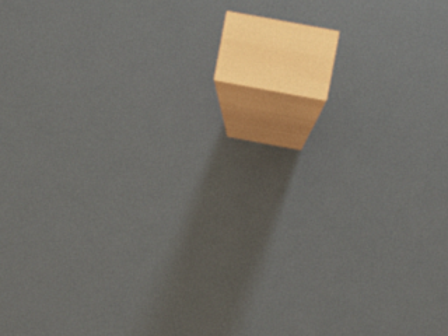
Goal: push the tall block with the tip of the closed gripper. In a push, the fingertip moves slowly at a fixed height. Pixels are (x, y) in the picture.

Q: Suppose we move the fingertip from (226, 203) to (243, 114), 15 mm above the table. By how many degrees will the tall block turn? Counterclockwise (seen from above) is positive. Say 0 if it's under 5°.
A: -25
